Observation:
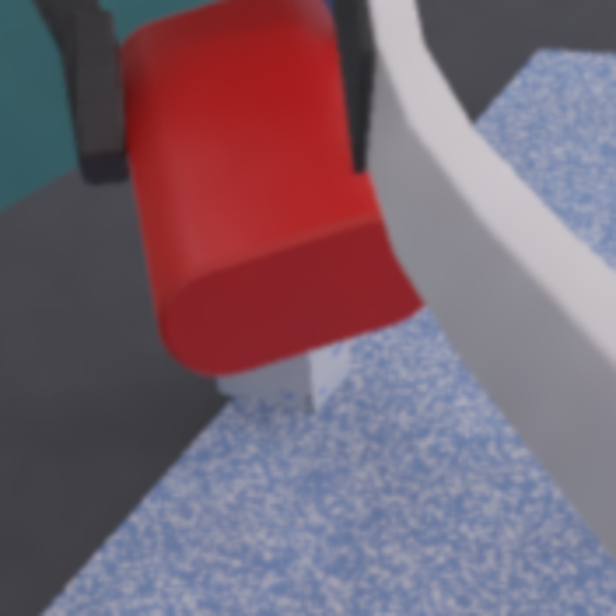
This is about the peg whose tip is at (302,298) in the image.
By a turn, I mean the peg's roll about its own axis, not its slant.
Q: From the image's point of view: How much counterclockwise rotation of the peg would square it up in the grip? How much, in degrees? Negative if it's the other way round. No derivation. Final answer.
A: -11.7
